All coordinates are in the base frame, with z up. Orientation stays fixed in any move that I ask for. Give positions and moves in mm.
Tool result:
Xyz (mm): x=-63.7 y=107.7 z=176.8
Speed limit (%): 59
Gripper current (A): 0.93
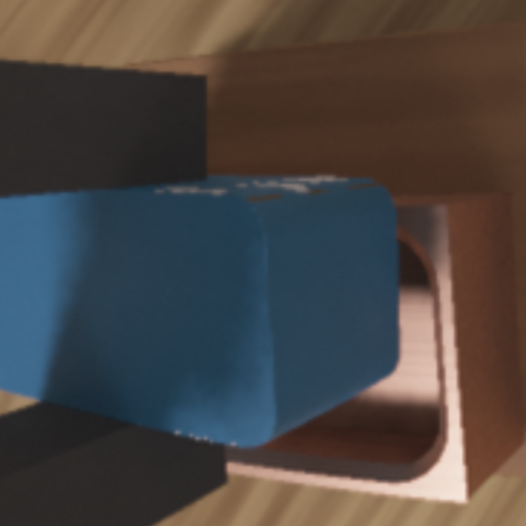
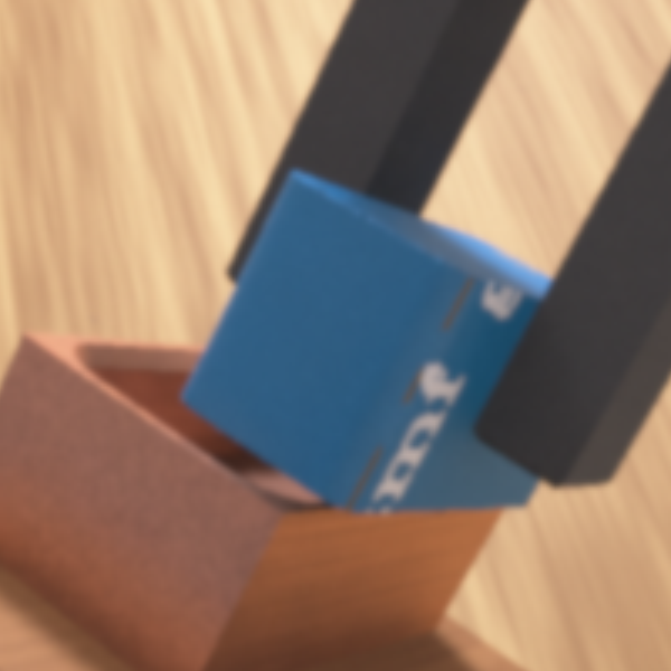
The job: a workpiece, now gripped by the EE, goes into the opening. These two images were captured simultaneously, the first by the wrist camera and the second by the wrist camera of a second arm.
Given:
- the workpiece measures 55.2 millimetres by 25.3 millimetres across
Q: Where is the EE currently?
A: x=-63.7 y=107.7 z=176.8
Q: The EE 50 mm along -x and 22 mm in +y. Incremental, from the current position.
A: x=-50.0 y=22.0 z=0.0
